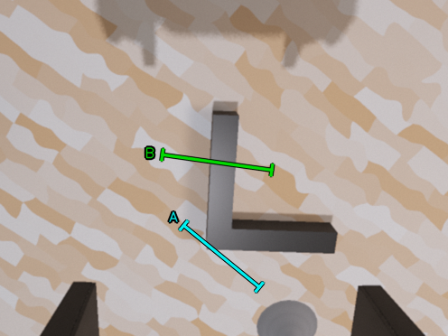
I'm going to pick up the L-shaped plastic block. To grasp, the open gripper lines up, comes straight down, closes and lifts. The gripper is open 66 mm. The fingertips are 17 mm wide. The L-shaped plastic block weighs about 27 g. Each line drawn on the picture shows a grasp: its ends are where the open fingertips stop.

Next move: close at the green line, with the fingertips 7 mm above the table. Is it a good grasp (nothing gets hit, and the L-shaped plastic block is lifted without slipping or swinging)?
Yes
